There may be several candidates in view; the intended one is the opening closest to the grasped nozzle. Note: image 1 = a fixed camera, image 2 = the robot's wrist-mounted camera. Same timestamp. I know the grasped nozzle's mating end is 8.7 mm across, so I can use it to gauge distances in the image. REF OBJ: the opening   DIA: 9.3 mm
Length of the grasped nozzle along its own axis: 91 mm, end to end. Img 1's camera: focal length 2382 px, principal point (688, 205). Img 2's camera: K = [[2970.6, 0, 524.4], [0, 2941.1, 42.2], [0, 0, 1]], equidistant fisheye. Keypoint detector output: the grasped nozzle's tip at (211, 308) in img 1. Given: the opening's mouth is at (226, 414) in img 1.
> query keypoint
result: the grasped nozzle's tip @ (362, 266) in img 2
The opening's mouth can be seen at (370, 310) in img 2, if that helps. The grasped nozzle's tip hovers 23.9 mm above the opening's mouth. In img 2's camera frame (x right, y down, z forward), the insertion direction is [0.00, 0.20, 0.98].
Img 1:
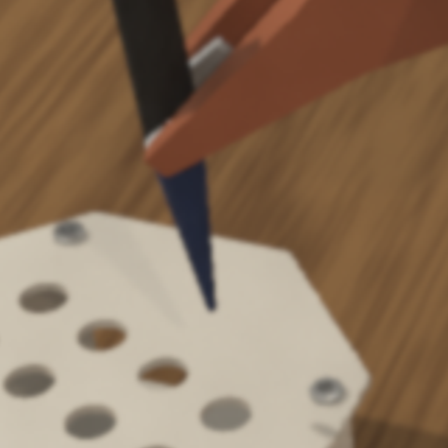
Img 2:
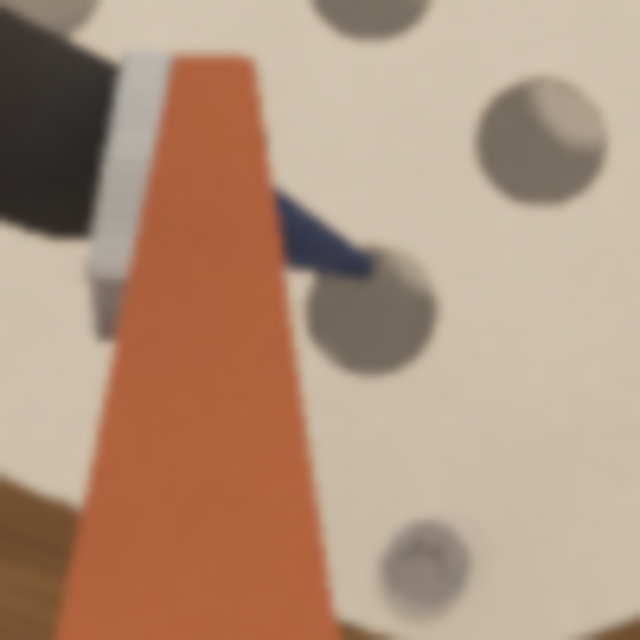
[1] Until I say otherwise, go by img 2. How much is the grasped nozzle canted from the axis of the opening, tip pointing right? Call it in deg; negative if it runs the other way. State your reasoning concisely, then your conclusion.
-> Tip at (362, 266)
30 mm back along its center line: (180, 191)
If it were straight, that would be at (329, 197)
The difference has a component of 151.0 px left
At about 19.35 px/mm, that's 151.0 / 19.35 = 7.8 mm
Its rear end leans asin(7.8 / 30) = 15° that way, so its tip points right
Final answer: +15
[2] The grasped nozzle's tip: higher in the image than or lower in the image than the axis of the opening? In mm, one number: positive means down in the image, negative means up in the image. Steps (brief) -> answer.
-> Tip at (362, 266), opening at (370, 310)
Gap along the axis ≈ 23.9 mm
Pushed straight in, it lands at (382, 308)
Its miss has a component of 2.7 px up in the image
Scale that way ≈ 14.24 px/mm
Offset = 2.7 / 14.24 = 0.2 mm
Final answer: -0.2
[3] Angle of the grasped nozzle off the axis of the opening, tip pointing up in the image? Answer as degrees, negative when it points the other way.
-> -1
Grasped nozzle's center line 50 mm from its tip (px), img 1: (171, 122)
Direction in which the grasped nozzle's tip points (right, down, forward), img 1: [-0.03, 0.61, 0.79]
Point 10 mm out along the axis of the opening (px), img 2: (362, 294)
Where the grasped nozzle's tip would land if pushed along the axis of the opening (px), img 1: (225, 411)
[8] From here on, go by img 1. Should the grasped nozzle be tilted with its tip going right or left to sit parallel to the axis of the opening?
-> Left
